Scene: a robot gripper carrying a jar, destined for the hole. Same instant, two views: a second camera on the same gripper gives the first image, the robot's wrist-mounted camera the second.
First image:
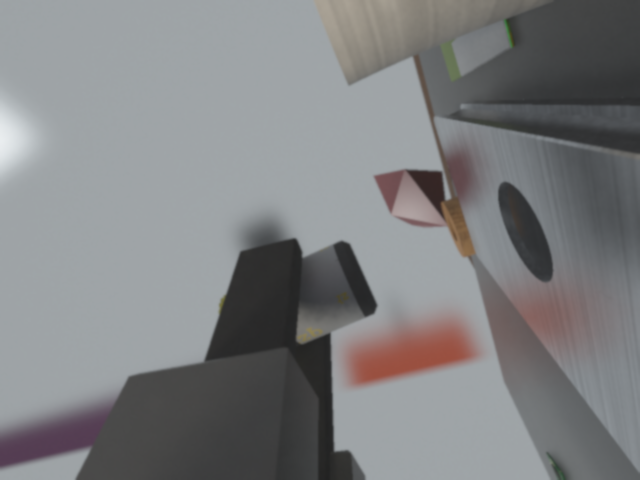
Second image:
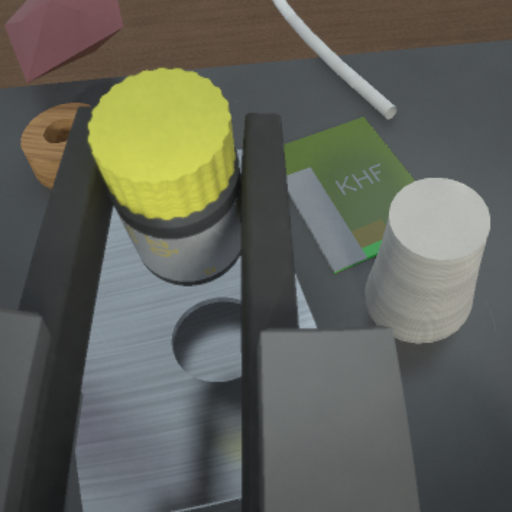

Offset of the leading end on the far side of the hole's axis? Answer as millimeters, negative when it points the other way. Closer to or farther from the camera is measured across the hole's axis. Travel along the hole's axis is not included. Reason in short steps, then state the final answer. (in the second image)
The second image: leading end at [191, 238], hole at [219, 338]
The first image: leading end at [363, 273], hole at [522, 231]
Let g be the gap along the axis, d the offset away from the second image's camera, and s the offset to the right in the second image
s ≈ 1.1 mm
In the second image it looks 24.1 mm out along the axis: 0.45 g + 0.89 d - 0.01 s = 24.1
In the first image it looks 43.7 mm out along the axis: 0.96 g + 0.23 d - 0.12 s = 43.7
Solving: g = 44.6 mm, d = 4.6 mm
Answer: 4.6
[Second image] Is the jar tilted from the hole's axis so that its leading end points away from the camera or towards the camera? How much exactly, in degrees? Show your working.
Leading end at [191, 238]
30 mm back along its center line: [171, 169]
If it were straight, that would be at [164, 147]
The difference has a component of 21.2 px towards the camera
At about 3.62 px/mm, that's 21.2 / 3.62 = 5.9 mm
Its back end leans asin(5.9 / 30) = 11° that way, so its leading end points away from the camera
Answer: 11° away
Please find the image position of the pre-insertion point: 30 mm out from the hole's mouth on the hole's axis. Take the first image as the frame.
[410, 268]
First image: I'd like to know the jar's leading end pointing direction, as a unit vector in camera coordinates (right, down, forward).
[0.91, -0.41, -0.11]
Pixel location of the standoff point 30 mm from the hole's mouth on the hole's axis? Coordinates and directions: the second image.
[202, 287]
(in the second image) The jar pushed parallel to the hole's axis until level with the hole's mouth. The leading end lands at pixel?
[218, 324]
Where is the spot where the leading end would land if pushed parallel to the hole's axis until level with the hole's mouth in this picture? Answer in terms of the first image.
[513, 222]
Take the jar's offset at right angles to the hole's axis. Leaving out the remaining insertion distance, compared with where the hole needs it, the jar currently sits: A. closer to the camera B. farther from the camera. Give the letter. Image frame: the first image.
B
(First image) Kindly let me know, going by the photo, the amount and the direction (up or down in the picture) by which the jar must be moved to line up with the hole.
Down, 3.0 mm
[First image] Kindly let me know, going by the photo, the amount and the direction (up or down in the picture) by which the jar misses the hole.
Up, 3.0 mm
